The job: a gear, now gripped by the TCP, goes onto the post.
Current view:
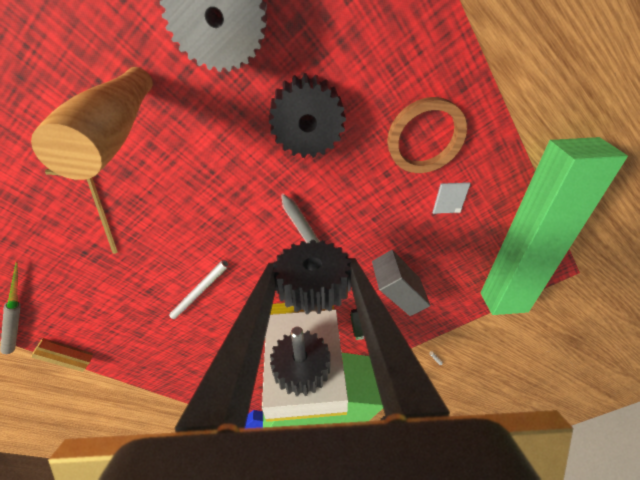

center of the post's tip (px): (296, 331)
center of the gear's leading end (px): (313, 285)
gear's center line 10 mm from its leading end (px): (312, 271)
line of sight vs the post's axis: 34°
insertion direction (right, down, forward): [0.03, 0.74, 0.67]
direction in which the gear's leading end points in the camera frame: [0.03, 0.79, 0.61]
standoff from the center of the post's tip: 38.0 mm
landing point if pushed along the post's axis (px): (316, 325)
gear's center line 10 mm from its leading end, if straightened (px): (312, 272)
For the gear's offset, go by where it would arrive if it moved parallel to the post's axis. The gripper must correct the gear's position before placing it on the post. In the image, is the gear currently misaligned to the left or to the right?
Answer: To the right
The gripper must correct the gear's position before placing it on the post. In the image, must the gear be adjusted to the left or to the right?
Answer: To the left
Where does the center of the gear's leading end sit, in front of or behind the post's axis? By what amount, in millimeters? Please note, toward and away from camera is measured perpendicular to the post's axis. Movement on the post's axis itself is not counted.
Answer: behind, 2.1 mm
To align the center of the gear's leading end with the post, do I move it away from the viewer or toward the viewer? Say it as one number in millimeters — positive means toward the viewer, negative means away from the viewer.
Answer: +2.1
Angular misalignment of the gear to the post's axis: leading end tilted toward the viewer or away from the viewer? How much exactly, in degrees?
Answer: toward, 4°
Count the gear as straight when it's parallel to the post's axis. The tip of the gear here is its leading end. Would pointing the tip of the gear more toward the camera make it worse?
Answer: Yes
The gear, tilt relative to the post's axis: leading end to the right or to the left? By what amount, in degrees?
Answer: 0°
